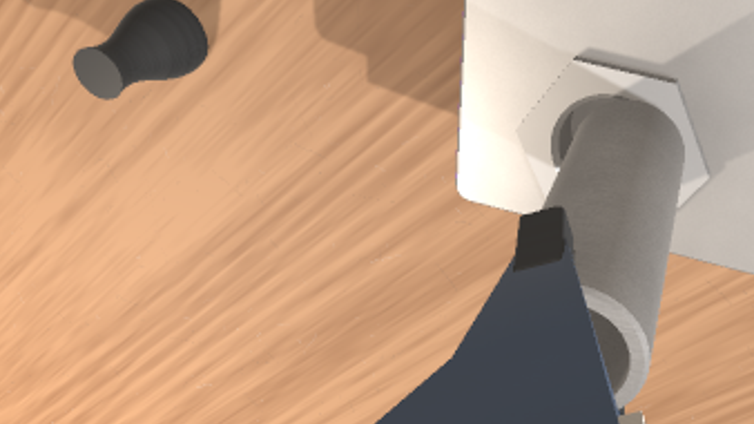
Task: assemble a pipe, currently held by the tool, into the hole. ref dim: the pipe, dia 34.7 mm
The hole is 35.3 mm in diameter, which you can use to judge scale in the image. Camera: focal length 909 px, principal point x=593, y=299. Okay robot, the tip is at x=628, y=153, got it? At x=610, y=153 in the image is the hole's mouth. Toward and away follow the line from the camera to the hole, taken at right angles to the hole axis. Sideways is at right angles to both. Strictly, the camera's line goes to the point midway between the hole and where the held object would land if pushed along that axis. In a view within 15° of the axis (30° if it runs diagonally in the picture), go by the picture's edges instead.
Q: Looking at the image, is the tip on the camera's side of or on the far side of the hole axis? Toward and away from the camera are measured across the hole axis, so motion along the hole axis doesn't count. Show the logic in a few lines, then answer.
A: Tip at x=628, y=153, hole at x=610, y=153
Gap along the axis ≈ 2.8 mm
Pushed straight in, it lands at x=630, y=150
Its miss has a component of 13.0 px towards the camera
Scale that way ≈ 2.85 px/mm
Offset = 13.0 / 2.85 = 4.6 mm
Answer: Camera's side

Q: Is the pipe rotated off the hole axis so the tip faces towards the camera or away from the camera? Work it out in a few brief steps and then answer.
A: If it were straight, the pipe would be seen about 29° from end-on
It's seen about 24° from end-on
Its back end leans 29 - 24 = 5° towards the camera, so its tip points away from the camera
Answer: Away

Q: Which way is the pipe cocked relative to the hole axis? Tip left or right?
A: Left

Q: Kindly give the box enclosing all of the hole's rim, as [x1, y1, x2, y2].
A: [556, 100, 666, 203]

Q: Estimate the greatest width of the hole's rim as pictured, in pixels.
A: 113

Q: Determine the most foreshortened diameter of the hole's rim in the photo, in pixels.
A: 99

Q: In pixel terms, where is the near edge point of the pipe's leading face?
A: x=654, y=106

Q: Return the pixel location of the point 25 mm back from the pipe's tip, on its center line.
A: x=618, y=188

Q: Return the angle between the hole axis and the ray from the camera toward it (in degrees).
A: 29

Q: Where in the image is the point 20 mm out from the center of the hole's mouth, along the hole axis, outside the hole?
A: x=594, y=183

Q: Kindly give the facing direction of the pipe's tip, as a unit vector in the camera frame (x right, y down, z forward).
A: [0.15, -0.52, 0.84]

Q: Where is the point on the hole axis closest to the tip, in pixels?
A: x=608, y=157

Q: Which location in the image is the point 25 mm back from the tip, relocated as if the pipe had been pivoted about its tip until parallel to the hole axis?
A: x=608, y=191
